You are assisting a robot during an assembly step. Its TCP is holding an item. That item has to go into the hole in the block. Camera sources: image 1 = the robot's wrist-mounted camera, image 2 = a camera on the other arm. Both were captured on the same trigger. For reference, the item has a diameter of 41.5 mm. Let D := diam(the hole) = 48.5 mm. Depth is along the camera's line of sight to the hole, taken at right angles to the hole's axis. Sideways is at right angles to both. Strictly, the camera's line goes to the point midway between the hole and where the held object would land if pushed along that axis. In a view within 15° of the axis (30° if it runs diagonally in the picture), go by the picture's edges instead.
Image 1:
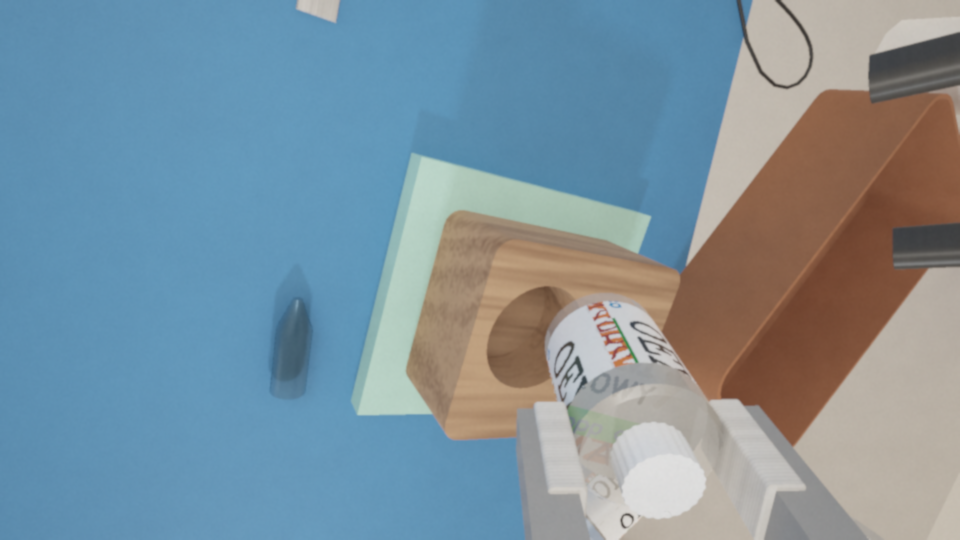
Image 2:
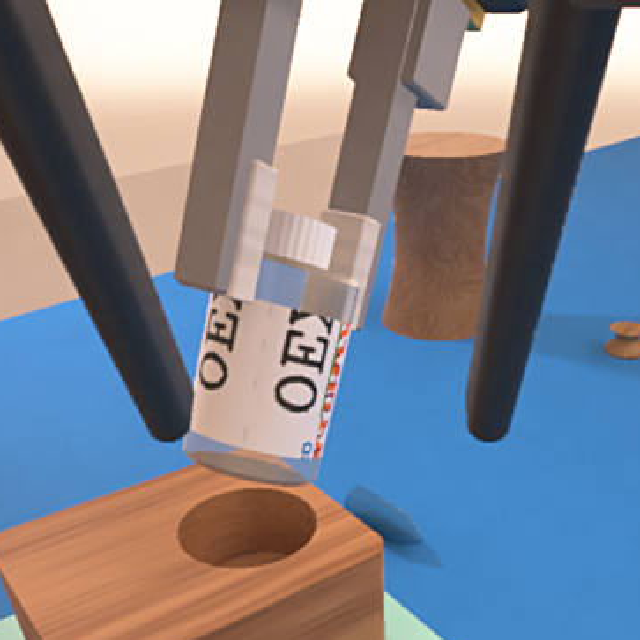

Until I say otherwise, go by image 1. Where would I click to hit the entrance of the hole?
(536, 338)
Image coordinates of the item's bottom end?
(598, 340)
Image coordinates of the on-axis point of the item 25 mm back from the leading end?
(615, 377)
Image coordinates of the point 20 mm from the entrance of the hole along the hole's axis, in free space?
(563, 360)
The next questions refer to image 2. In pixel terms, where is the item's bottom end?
(249, 468)
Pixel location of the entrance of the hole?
(247, 525)
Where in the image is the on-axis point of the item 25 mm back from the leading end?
(266, 388)
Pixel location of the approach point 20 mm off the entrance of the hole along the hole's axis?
(240, 476)
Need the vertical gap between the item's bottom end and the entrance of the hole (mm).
31.0
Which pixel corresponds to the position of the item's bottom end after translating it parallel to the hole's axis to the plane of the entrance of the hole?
(260, 548)
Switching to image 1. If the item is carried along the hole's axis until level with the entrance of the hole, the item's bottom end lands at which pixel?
(552, 308)
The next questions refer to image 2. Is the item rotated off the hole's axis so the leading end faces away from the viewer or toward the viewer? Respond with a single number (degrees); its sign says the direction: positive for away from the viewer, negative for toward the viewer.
-19
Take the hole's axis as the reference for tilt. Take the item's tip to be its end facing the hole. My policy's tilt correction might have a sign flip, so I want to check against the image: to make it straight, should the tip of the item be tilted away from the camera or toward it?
The tip should be tilted away from the camera.
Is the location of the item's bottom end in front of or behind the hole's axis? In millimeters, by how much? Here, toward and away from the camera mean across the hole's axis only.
14.4 mm in front
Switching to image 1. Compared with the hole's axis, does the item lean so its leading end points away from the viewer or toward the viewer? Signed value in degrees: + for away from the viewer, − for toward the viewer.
20
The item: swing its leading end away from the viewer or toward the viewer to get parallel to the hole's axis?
Toward
